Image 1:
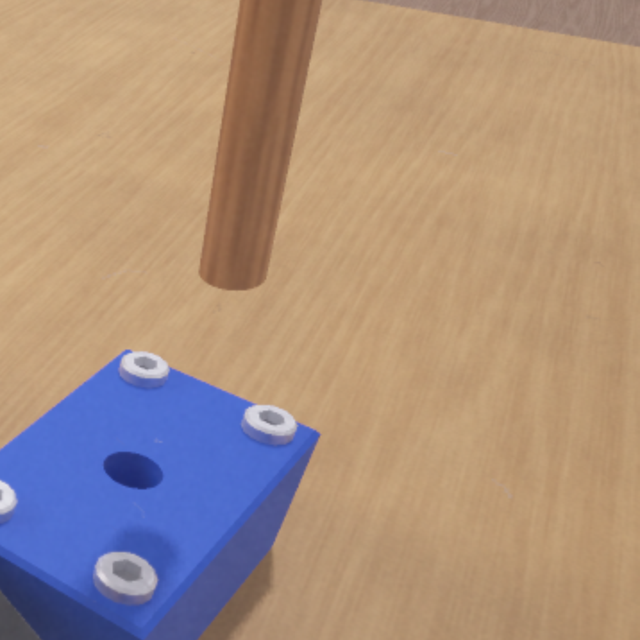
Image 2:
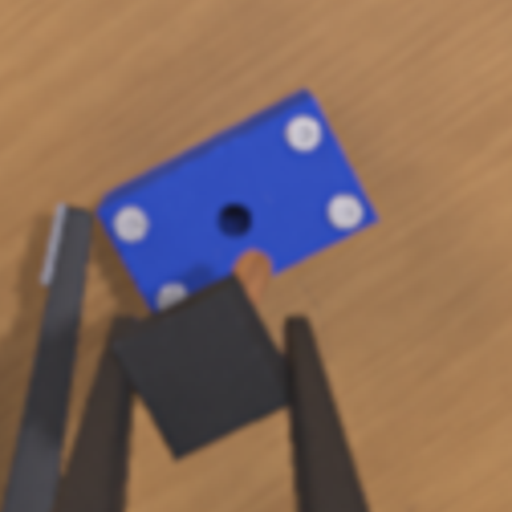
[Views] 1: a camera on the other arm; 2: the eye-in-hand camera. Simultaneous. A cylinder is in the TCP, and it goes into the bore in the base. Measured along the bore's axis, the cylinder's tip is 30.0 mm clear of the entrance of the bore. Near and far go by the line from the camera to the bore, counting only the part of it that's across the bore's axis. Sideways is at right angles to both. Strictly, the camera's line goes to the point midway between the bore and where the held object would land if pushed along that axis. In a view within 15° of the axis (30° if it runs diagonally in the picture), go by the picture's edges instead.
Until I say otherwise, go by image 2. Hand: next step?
Swing the cylinder's rear end 9.0° right, pivoting on its leading end. Move the cylinder 3.0 mm left and 2.8 mm up in the image. Then guide it straight in.
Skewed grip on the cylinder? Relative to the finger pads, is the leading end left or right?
right
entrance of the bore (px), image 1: (133, 470)
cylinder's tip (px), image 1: (232, 273)
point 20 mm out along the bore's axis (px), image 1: (172, 340)
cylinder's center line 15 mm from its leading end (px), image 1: (254, 148)
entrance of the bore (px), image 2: (234, 220)
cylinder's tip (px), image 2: (254, 268)
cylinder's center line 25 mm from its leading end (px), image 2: (235, 305)
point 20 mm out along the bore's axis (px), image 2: (236, 241)
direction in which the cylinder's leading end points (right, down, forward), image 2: [0.16, -0.10, 0.98]
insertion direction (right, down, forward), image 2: [0.00, -0.11, 0.99]
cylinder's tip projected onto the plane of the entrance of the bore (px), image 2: (248, 233)
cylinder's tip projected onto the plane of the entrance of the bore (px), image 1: (165, 478)
